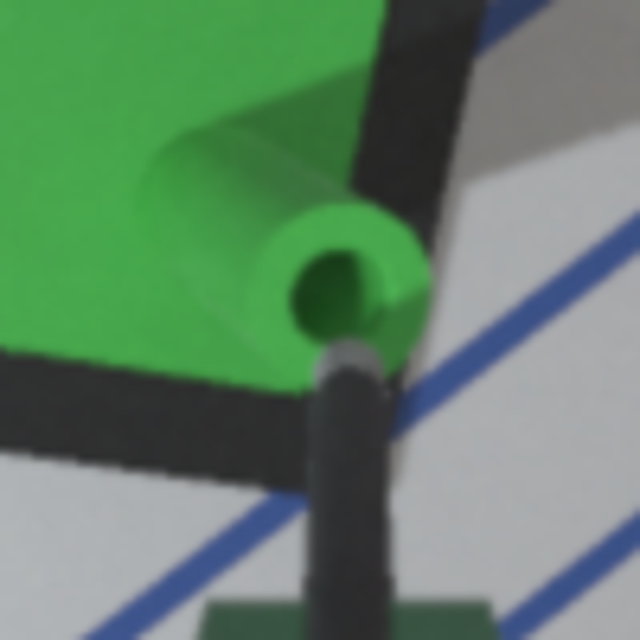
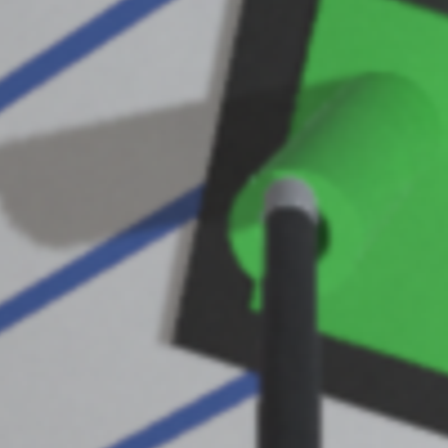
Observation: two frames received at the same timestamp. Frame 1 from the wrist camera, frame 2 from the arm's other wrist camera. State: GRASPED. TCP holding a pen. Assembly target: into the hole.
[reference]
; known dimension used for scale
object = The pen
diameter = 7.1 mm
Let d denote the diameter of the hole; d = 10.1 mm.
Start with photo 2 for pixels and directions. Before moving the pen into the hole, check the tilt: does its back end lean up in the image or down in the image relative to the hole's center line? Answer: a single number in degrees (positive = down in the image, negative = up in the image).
1.0
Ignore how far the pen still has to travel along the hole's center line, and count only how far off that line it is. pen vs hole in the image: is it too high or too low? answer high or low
high
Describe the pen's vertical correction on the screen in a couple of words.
Move it down
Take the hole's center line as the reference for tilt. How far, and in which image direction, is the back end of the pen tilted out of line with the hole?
16.1° to the right
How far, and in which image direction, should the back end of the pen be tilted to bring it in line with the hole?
16.1° to the left
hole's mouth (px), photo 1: x=341, y=298
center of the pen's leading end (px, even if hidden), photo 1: x=349, y=372
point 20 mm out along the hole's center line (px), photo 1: x=399, y=342
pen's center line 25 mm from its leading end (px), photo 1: x=349, y=435
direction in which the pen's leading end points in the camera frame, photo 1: [-0.08, -0.28, 0.96]
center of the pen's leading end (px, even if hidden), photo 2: x=289, y=199
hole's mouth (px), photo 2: x=294, y=234
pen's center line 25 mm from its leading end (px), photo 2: x=289, y=265
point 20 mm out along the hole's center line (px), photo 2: x=253, y=283
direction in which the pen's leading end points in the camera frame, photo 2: [-0.07, -0.45, 0.89]
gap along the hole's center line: 4 mm
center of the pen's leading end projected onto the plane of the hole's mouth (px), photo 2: x=297, y=189
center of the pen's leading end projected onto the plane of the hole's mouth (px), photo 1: x=337, y=363
